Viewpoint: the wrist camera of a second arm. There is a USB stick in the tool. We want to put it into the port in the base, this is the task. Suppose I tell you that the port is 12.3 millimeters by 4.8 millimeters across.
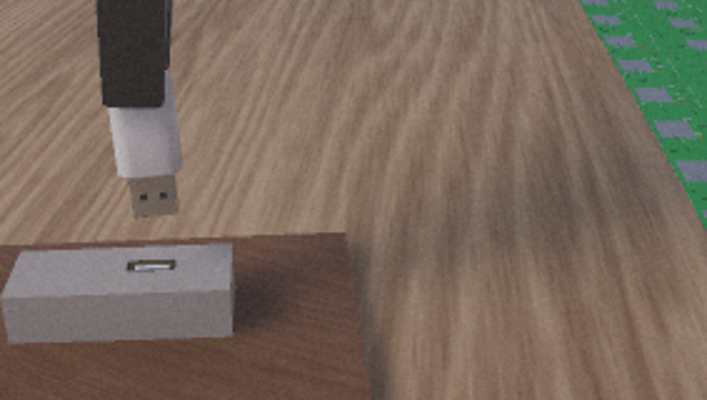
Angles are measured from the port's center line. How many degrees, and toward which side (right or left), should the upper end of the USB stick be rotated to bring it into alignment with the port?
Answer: 3° to the right
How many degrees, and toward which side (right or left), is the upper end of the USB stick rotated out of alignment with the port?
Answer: 3° to the left
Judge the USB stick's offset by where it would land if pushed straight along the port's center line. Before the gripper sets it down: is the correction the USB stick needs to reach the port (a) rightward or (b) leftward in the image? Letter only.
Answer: b
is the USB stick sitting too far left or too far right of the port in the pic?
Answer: too far right
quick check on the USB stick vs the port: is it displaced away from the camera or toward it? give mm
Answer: toward the camera, 3 mm
